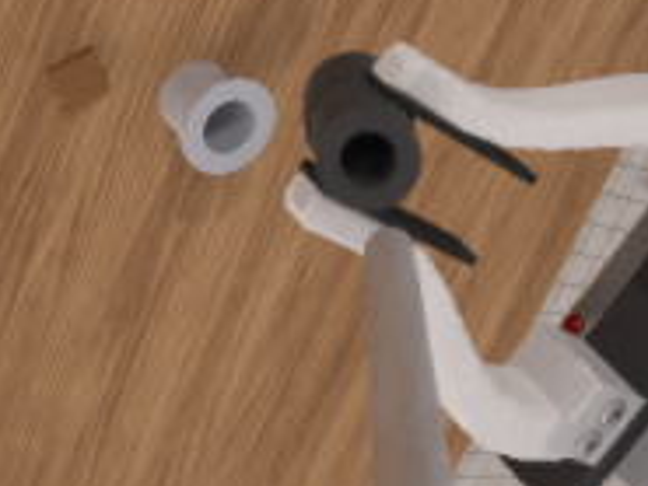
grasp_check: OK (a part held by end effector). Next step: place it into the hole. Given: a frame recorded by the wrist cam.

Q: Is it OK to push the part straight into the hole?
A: Not yet. Tilt the part's rear end 2 deg right, pivoting on its tip. Move the part 1.9 mm left and 9.0 mm up in the image. Then guide it straight in.
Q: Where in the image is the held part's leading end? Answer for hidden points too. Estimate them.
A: (389, 251)
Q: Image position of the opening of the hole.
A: (368, 159)
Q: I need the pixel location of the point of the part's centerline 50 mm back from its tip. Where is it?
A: (402, 381)
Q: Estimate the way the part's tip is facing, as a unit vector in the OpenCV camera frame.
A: [-0.02, -0.23, 0.97]
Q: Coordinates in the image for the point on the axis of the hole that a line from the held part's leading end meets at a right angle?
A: (375, 185)
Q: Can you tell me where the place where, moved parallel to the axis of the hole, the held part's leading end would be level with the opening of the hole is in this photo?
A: (381, 220)
